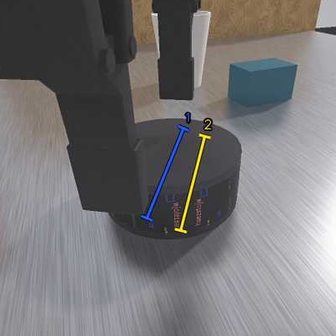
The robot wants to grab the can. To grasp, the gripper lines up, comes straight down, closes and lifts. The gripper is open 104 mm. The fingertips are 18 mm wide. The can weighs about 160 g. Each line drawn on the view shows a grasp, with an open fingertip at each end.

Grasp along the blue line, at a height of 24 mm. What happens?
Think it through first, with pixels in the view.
Open fingertips: (146, 218) and (183, 128)
Way in: clear.
The fingers overlap it by 11 mm from their tips.
Width at the pads: 84 mm
Once gripped, the pads press on it head-on.
Weight: about 160 g
Center of mass: (170, 170), 0 mm horizontally from the middle of where it's gripped
The pads can hold that.
Answer: It's held firmly, and lifts cleanly.
